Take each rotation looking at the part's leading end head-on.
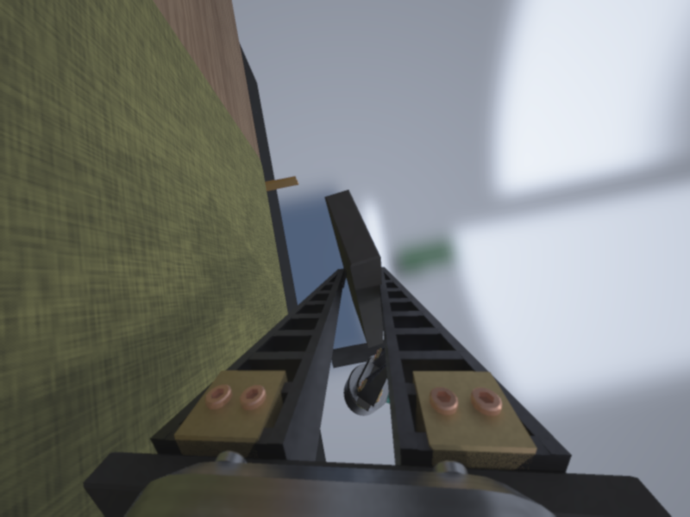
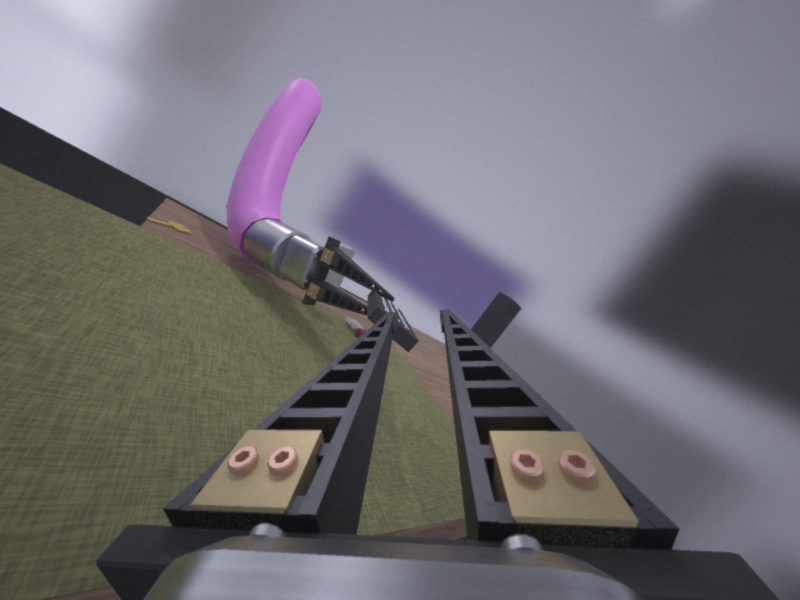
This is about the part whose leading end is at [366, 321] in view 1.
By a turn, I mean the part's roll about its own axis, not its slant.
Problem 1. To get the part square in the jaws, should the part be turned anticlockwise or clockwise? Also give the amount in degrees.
Anticlockwise, 18°
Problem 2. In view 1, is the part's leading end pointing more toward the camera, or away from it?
Away
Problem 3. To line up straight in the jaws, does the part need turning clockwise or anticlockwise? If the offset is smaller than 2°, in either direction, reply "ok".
Anticlockwise
